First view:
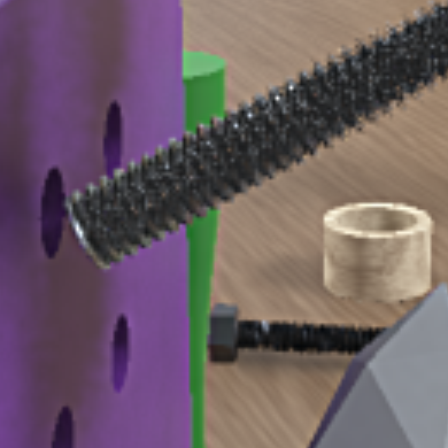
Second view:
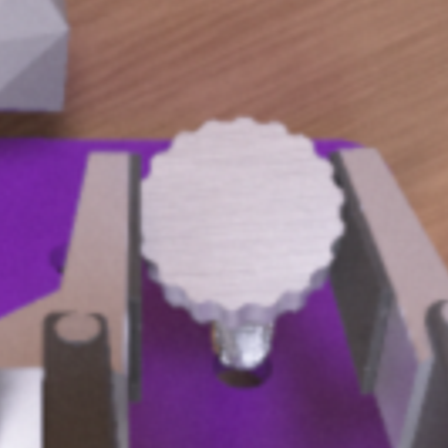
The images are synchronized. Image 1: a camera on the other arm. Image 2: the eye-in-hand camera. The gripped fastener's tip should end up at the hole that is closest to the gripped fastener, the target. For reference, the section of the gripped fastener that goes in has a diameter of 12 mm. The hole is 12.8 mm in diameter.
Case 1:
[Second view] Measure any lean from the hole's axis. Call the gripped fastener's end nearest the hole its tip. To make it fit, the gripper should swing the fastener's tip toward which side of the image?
Left

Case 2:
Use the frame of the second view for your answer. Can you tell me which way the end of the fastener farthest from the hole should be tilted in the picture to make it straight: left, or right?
Right

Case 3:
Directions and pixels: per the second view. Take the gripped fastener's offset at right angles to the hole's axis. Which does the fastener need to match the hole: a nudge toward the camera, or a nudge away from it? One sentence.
It needs a nudge toward the camera.

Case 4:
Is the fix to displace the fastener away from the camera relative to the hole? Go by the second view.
No

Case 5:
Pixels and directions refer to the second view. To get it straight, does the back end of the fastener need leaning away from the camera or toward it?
Away from the camera
